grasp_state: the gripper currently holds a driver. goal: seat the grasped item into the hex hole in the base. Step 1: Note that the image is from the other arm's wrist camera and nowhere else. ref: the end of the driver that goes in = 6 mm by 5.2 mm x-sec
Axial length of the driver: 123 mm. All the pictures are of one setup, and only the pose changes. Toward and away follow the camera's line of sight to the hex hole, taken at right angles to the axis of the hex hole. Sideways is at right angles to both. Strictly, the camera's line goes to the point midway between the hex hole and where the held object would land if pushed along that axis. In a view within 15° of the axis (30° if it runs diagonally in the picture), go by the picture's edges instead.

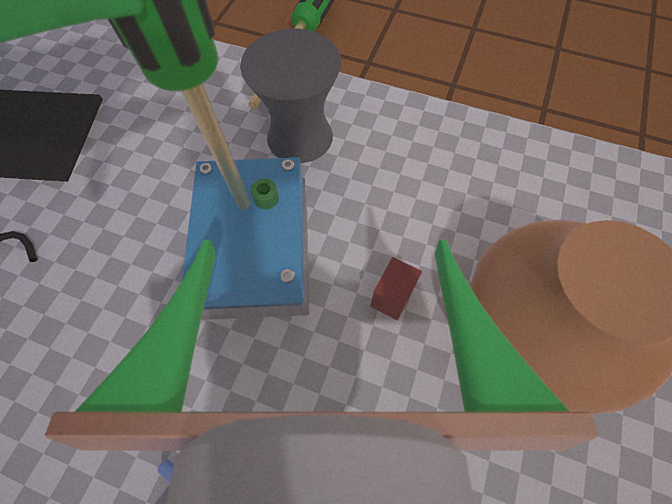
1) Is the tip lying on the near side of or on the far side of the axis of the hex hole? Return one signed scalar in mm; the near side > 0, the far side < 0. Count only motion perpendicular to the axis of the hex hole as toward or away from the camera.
5
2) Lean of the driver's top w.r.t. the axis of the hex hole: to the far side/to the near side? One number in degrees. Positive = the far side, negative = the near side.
-6
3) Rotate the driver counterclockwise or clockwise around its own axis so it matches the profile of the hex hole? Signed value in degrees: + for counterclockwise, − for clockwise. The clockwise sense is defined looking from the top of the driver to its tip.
0
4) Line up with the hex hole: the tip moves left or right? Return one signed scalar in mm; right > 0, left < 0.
10
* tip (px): (244, 203)
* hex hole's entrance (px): (263, 188)
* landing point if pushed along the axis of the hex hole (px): (244, 204)
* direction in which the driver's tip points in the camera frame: [-0.01, 0.31, 0.95]
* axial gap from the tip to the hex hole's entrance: 0 mm

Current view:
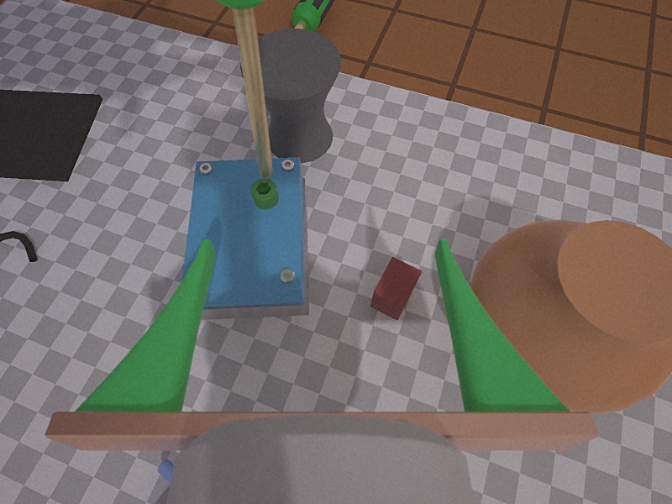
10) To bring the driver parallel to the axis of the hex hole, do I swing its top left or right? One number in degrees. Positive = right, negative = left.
-4
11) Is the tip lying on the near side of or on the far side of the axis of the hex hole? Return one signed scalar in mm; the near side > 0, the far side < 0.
-5
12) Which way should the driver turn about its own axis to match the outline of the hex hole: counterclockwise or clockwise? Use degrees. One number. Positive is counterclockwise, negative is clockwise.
-2
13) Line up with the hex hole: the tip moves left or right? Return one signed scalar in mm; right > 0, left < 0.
-3
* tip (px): (266, 172)
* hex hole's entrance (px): (263, 188)
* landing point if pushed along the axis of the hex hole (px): (267, 178)
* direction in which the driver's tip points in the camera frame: [-0.06, 0.43, 0.90]
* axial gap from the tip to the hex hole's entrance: 4 mm

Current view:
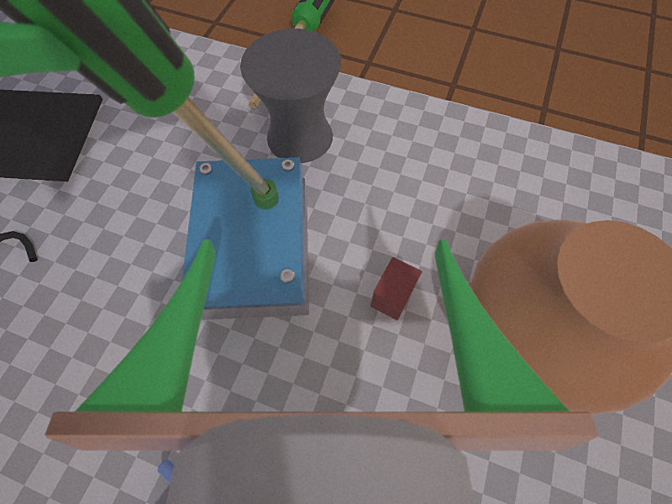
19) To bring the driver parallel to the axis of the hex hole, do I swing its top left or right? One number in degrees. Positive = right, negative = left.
12
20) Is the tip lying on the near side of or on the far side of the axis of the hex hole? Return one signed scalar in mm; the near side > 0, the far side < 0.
1
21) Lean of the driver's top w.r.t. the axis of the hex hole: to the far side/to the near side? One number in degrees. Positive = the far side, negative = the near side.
-12
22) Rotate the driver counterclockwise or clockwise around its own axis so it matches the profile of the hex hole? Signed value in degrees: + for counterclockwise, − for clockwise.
12
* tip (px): (262, 188)
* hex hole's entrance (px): (263, 188)
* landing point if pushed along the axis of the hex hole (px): (263, 191)
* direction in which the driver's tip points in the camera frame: [0.15, 0.16, 0.98]
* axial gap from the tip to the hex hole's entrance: 2 mm

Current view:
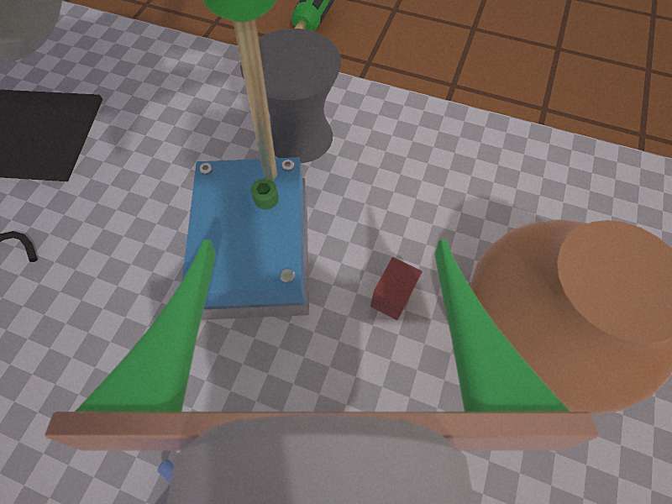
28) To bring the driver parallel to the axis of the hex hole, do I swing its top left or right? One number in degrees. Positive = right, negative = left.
-3
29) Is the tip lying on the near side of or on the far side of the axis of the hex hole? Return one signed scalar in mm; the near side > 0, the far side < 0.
-2
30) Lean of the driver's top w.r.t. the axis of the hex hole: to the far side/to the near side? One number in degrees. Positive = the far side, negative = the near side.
-3
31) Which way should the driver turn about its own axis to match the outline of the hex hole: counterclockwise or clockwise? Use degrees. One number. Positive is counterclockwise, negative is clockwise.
5
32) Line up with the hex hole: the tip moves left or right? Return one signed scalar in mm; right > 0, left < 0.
-4
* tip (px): (270, 175)
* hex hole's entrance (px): (263, 188)
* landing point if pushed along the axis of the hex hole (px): (272, 182)
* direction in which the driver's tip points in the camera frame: [-0.05, 0.38, 0.93]
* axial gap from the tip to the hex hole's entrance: 6 mm

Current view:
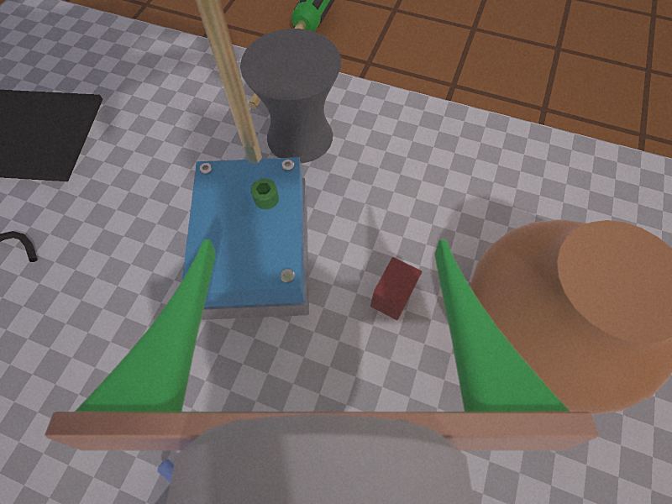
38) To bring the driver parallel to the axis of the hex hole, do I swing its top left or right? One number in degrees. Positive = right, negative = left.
0
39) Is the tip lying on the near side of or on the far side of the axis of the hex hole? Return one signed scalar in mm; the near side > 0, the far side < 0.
0
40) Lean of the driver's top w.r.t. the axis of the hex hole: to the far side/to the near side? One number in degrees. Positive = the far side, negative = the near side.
0
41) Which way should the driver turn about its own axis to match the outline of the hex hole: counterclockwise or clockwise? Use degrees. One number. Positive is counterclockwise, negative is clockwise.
0
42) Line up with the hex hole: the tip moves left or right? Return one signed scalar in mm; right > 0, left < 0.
0
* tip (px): (254, 158)
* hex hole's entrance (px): (263, 188)
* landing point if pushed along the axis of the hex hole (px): (263, 188)
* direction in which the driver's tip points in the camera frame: [0.01, 0.42, 0.91]
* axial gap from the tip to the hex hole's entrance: 21 mm

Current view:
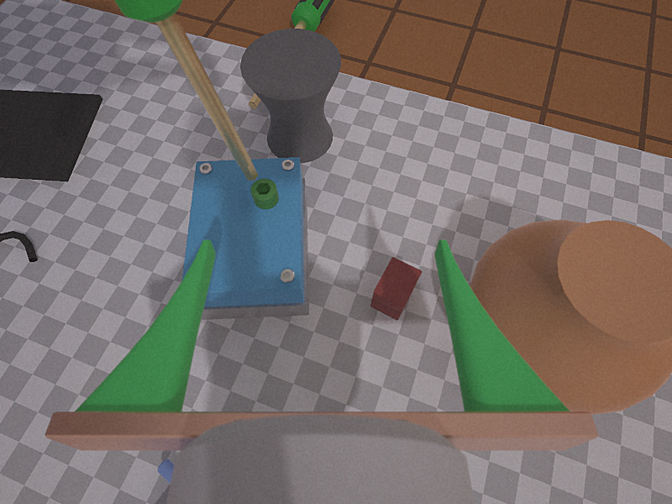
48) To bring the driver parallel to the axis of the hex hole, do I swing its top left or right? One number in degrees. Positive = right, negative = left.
7
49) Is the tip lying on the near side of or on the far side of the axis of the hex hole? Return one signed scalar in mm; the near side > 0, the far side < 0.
-6
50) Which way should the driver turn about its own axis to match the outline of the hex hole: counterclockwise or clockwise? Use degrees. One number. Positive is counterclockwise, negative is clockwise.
5
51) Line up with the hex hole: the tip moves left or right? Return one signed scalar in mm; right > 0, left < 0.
3
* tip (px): (252, 176)
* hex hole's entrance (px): (263, 188)
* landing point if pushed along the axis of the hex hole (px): (253, 179)
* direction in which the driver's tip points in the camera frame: [0.14, 0.41, 0.90]
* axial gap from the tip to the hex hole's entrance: 3 mm

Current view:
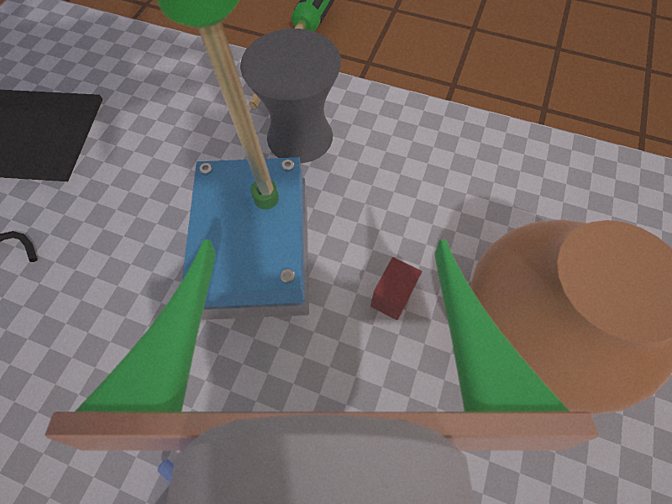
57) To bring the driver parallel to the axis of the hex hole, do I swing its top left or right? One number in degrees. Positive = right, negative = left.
2
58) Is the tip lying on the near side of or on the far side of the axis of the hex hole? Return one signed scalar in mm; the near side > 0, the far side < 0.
9
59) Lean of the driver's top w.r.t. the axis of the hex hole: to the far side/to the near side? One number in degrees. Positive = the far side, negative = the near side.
-1
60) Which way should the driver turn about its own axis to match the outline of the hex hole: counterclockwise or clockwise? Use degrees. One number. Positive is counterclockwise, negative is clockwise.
-3
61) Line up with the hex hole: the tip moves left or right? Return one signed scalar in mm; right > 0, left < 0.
-1
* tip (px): (266, 190)
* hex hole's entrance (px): (263, 188)
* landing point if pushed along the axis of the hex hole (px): (270, 203)
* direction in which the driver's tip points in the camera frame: [0.04, 0.40, 0.92]
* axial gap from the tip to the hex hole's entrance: 11 mm

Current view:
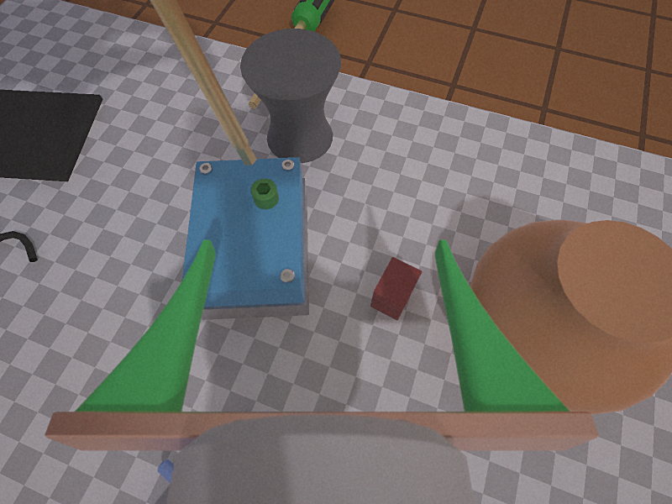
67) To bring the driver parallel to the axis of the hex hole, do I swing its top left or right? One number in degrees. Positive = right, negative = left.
8
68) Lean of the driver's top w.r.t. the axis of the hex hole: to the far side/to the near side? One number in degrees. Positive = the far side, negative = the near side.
5
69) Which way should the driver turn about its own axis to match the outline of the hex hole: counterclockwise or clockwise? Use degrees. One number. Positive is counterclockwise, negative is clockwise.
4
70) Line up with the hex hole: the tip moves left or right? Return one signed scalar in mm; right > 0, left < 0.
2
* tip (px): (249, 160)
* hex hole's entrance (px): (263, 188)
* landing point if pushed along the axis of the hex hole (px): (258, 189)
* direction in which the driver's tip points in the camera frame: [0.17, 0.44, 0.88]
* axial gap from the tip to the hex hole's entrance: 20 mm
